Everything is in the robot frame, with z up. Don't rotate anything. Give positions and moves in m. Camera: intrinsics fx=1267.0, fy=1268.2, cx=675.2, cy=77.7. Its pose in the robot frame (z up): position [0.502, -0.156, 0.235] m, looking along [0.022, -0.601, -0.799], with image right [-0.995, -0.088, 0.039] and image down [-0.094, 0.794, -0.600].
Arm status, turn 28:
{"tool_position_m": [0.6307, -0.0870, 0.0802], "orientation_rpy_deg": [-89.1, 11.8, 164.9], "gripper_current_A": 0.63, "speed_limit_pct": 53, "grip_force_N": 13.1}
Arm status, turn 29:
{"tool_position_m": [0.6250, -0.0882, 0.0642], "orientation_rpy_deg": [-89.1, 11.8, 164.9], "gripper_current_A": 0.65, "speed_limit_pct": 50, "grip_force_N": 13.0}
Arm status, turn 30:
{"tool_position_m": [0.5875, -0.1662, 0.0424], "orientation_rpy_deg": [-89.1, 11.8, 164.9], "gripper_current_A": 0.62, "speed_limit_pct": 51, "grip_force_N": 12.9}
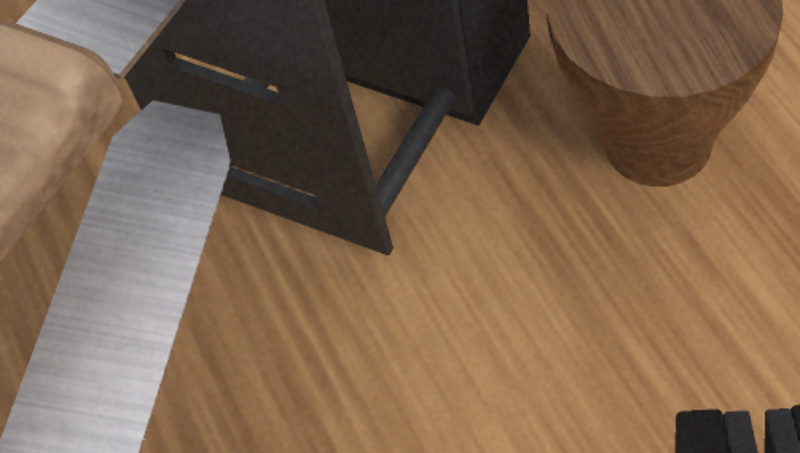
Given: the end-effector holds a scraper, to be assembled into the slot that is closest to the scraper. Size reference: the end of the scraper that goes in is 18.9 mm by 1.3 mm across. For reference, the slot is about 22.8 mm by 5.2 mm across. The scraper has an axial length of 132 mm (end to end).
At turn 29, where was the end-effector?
[0.6250, -0.0882, 0.0642]

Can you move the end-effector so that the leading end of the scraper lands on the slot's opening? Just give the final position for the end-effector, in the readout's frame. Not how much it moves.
[0.5851, -0.1757, 0.0392]
